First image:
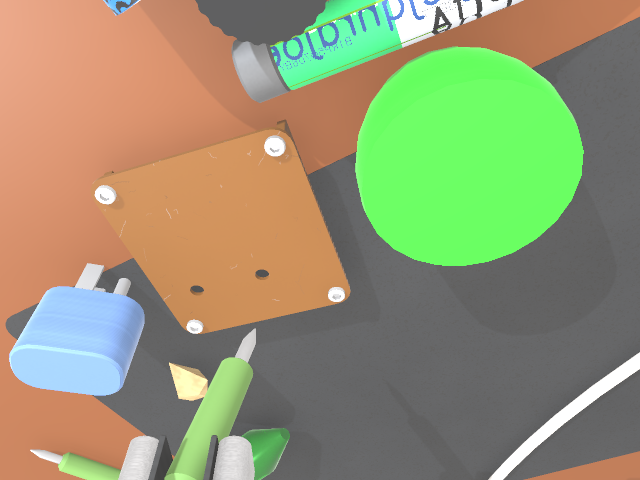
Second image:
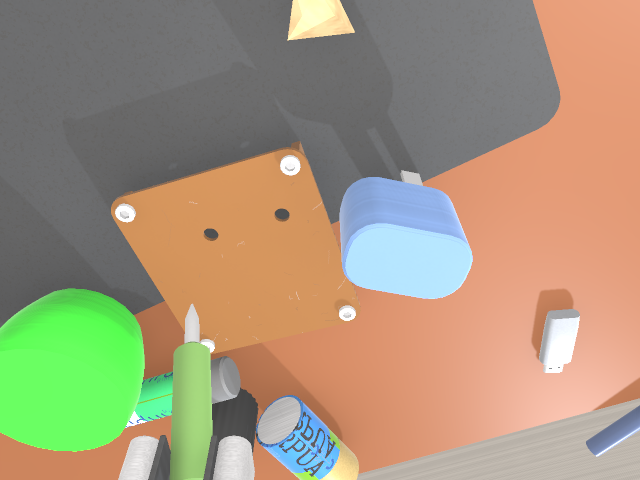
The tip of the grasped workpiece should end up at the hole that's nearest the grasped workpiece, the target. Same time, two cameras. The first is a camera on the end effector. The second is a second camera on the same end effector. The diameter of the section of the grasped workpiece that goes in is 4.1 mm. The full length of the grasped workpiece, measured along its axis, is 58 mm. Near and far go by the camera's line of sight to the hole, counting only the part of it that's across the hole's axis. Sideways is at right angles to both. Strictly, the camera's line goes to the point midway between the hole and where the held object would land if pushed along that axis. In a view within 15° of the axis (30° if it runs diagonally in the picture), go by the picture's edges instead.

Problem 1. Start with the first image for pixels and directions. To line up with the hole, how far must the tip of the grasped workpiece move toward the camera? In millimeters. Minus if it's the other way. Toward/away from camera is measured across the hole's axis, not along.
-5.0

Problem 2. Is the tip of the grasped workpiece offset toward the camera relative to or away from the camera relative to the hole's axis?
Toward

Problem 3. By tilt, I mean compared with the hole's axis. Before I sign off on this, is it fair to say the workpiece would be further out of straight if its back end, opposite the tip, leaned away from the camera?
No

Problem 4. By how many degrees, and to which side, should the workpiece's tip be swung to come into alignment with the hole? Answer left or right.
11 degrees, left
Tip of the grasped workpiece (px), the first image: (255, 329)
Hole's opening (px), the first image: (262, 274)
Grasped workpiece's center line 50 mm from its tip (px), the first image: (194, 464)
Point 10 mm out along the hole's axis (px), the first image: (259, 293)
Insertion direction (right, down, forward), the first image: [0.00, -0.62, 0.79]
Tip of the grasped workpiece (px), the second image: (192, 304)
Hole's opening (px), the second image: (210, 234)
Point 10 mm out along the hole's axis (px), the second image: (205, 251)
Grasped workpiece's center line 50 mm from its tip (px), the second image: (192, 462)
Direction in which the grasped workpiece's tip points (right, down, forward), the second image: [-0.18, -0.66, 0.73]
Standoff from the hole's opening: 31.0 mm
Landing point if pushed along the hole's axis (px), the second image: (209, 246)
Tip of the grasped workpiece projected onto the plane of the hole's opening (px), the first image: (263, 264)
